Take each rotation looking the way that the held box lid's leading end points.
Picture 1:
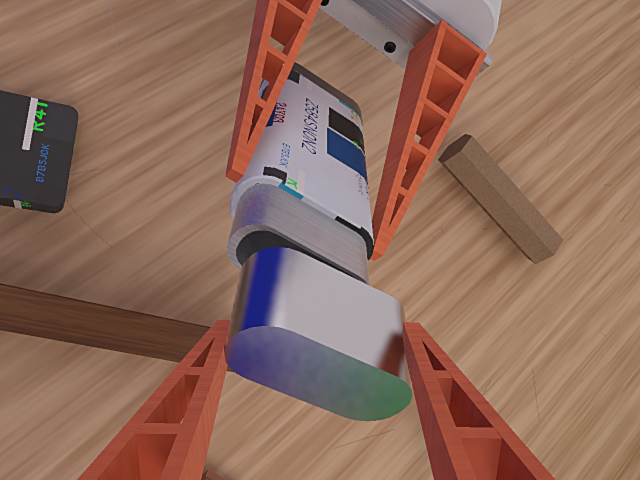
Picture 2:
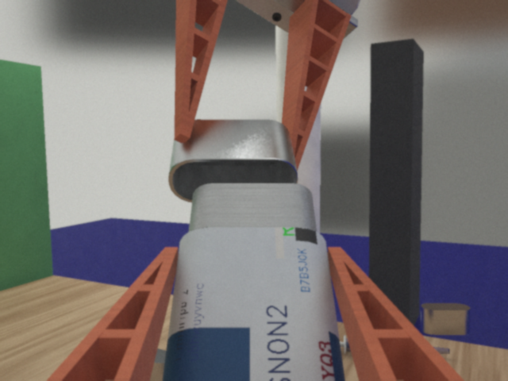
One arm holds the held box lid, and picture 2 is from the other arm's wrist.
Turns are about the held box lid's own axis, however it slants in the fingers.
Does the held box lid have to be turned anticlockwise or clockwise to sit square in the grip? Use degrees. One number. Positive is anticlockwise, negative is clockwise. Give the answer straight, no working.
+31
